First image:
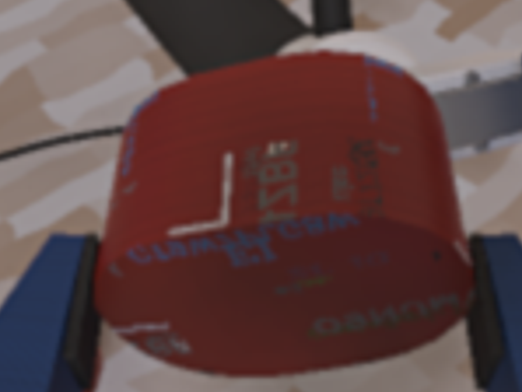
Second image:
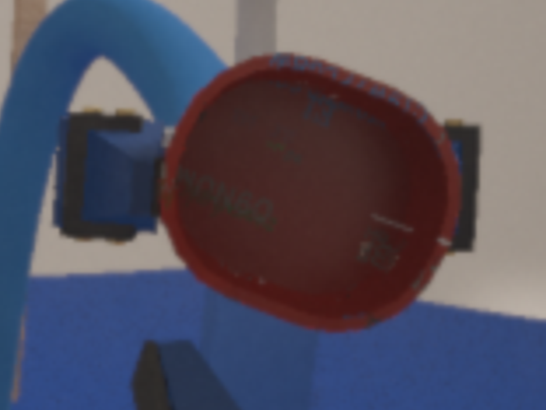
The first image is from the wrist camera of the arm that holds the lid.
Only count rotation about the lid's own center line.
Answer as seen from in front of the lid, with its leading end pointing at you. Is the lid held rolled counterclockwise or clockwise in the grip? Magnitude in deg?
Clockwise, 18 degrees
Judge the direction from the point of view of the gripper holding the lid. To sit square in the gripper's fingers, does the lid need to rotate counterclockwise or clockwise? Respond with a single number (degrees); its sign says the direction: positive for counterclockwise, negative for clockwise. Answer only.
-18
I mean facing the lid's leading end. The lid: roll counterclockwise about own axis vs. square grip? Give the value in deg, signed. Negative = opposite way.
-18
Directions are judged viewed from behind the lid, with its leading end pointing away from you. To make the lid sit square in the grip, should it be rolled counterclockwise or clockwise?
Clockwise
